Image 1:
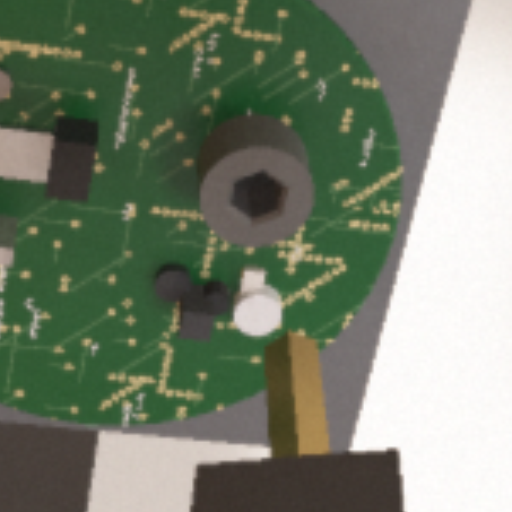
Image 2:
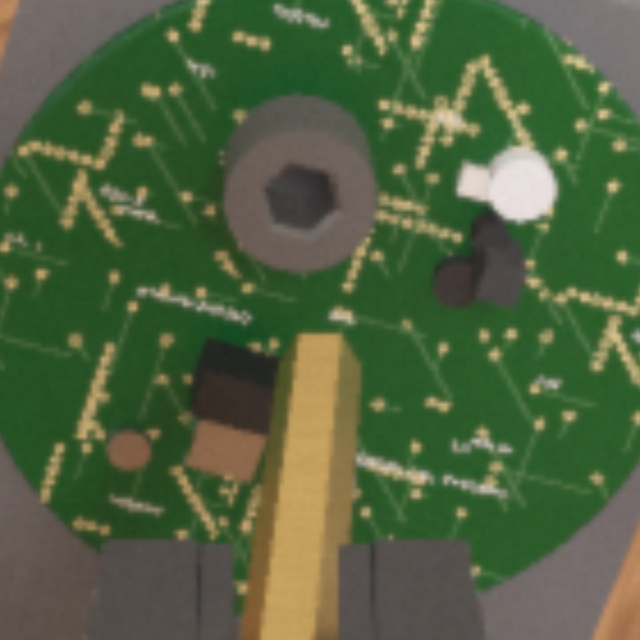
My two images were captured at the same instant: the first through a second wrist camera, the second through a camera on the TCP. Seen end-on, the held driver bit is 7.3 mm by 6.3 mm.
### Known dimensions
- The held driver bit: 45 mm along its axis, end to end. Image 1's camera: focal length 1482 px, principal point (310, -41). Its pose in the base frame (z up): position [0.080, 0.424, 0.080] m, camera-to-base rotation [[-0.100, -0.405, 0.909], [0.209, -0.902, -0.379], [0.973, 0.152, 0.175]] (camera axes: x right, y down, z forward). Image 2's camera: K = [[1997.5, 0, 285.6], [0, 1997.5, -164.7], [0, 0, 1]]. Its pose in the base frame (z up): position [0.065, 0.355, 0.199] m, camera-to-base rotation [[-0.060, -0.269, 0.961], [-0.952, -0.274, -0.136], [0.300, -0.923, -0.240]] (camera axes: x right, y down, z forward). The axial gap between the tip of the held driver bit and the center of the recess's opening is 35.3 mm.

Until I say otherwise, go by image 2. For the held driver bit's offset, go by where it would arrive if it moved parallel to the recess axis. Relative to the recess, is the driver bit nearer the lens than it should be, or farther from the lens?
Nearer

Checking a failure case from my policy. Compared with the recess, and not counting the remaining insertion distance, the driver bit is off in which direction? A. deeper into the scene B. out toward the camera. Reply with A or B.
B

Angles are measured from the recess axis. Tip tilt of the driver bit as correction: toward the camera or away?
As correction, the tip should be tilted 1.6° away from the camera.

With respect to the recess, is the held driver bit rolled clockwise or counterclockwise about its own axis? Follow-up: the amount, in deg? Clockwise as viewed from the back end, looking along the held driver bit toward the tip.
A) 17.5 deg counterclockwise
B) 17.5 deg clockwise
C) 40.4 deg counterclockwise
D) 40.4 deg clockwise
A

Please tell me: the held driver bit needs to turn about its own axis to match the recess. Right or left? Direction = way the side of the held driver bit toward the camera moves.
right

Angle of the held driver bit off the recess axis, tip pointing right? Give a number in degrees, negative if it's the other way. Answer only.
+6.2
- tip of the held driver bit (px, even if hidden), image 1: (291, 355)
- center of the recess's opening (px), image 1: (257, 198)
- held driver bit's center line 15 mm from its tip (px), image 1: (298, 430)
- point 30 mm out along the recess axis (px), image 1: (275, 327)
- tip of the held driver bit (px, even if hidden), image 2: (320, 362)
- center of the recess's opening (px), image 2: (301, 202)
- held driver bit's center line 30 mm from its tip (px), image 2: (296, 587)
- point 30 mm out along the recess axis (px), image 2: (313, 347)
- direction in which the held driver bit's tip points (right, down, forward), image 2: [0.07, -0.30, 0.95]
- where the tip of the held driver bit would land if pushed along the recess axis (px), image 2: (304, 188)
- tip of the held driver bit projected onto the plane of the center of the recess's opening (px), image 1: (267, 198)

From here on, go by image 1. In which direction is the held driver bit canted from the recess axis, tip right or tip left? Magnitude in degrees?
right, 2.0 deg

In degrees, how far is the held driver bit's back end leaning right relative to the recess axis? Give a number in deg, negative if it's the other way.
-2.0

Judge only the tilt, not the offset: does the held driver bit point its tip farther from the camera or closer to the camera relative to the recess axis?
farther

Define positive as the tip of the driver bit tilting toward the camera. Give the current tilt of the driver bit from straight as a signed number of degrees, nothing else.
-6.0
